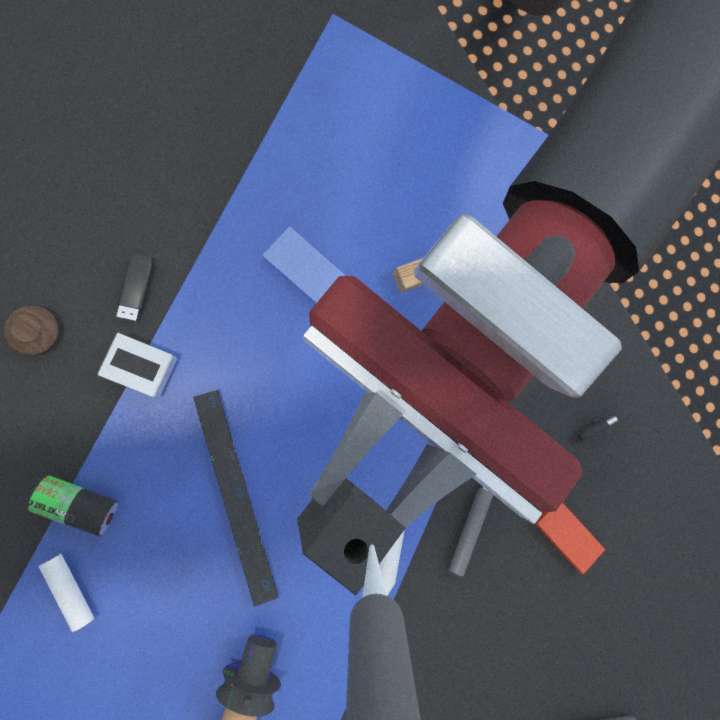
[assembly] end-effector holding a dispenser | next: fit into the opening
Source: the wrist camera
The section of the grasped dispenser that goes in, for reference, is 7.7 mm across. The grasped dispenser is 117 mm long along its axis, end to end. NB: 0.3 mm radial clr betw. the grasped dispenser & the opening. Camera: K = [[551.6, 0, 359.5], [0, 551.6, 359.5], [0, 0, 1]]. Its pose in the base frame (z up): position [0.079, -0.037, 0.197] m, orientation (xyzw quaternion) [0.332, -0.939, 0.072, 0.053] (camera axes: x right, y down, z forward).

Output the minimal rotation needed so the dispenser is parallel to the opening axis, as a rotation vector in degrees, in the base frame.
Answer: [10, -2, 0]

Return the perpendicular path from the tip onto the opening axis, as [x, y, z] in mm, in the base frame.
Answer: [0.2, 5.2, 0.0]

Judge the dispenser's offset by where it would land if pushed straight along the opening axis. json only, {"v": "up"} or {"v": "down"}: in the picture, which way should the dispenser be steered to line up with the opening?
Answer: {"v": "down"}

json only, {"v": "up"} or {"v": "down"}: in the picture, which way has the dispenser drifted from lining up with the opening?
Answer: {"v": "up"}

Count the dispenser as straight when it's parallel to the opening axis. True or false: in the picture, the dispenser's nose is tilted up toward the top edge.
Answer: True

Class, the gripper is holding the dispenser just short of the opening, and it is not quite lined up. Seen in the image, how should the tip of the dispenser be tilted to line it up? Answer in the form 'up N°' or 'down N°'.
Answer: down 6°

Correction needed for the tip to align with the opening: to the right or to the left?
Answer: Left

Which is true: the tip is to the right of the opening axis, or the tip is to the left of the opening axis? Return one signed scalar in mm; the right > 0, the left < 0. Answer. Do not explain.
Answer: 3.4

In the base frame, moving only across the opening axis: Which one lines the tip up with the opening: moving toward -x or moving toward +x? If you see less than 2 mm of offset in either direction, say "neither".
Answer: neither

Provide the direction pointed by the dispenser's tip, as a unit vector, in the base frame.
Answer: [-0.05, -0.17, -0.98]

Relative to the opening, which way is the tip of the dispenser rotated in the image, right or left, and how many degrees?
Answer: Right, 8 degrees

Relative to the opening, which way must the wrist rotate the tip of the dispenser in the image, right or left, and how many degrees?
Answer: Left, 8 degrees

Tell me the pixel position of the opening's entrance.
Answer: [356, 551]

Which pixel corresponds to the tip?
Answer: [371, 547]

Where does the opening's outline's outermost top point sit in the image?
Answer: [356, 538]

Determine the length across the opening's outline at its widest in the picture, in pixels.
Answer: 26 px

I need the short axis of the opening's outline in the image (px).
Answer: 24 px

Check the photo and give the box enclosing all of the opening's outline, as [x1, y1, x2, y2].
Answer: [343, 538, 368, 564]

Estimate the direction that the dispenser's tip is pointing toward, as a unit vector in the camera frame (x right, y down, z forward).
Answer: [0.00, 0.00, 1.00]

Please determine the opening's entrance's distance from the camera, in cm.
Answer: 19.7 cm

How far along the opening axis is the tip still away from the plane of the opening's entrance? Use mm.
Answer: Unclear from nearly end-on: probably 9 to 30 mm. A side view would help.

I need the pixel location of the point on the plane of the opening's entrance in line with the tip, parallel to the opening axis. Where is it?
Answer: [366, 539]
